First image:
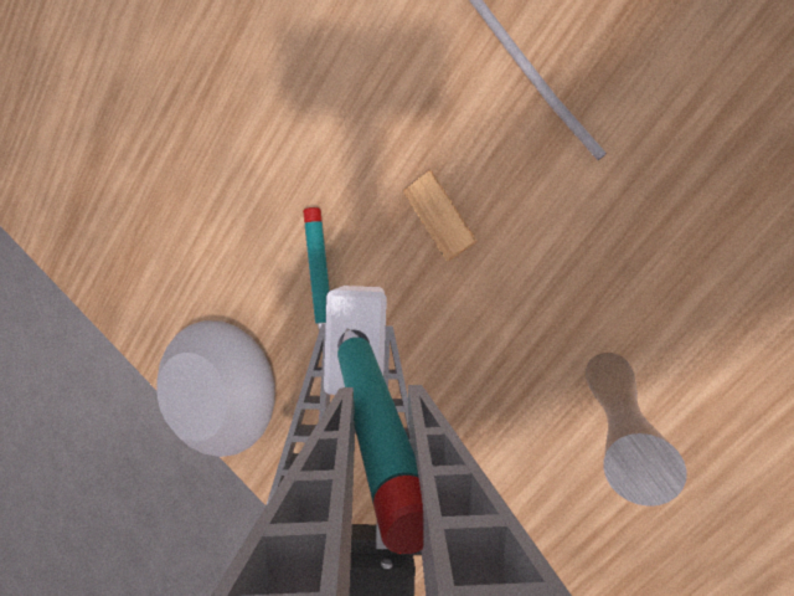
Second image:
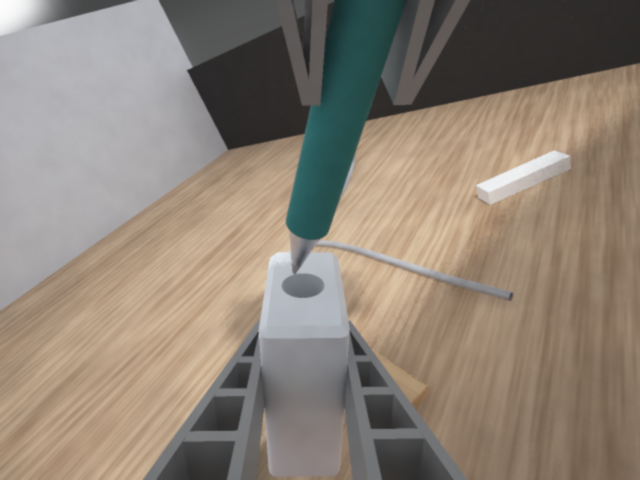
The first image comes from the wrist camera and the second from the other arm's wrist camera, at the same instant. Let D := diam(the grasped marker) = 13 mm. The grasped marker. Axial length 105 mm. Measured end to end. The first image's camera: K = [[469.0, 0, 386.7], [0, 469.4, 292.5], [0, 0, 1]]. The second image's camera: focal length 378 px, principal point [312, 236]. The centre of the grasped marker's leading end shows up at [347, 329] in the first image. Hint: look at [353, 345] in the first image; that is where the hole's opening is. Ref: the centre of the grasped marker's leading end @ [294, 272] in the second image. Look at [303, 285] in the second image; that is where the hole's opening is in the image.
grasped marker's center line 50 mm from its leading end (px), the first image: [367, 393]
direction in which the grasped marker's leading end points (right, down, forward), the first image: [-0.21, -0.33, 0.92]
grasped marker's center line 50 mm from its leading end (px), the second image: [331, 137]
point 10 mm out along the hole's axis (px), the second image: [303, 257]
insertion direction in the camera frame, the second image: [-0.01, 0.89, 0.46]
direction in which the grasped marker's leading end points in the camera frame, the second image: [-0.21, 0.71, 0.68]
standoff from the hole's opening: 0.4 mm
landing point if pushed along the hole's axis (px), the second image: [294, 273]
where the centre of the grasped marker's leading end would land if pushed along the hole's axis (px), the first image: [347, 329]
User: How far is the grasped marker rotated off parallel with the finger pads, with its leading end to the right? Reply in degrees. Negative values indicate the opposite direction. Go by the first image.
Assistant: -10
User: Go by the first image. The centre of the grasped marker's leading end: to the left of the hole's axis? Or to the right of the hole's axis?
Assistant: left
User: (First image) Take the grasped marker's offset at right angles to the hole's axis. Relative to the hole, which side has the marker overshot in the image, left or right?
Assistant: Left
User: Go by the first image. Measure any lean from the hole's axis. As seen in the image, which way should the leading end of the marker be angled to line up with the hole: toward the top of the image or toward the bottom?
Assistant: bottom
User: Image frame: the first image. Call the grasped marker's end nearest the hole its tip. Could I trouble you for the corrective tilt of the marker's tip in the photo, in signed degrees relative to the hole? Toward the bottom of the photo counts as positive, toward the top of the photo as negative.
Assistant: +17°
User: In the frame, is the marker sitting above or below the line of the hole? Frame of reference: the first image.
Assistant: Above
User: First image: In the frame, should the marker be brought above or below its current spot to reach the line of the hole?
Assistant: Below
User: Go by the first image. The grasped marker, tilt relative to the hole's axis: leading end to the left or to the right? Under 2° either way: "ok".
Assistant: left
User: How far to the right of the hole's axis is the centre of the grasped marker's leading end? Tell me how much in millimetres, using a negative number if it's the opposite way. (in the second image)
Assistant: -2.8
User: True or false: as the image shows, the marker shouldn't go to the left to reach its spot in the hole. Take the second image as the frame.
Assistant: True
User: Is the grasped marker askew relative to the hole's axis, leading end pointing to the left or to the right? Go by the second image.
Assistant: left
